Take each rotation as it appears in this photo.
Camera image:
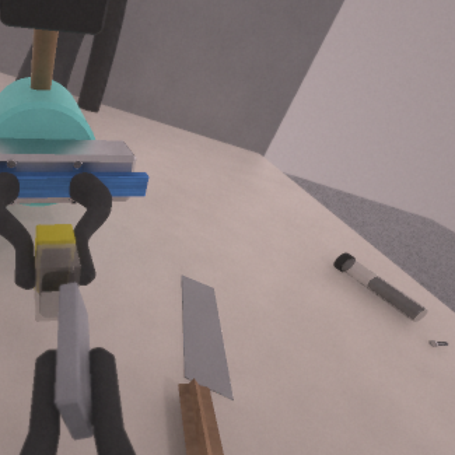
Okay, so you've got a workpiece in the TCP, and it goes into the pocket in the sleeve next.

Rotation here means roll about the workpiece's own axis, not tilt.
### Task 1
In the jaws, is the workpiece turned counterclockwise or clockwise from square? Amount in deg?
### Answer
Counterclockwise, 13.5°
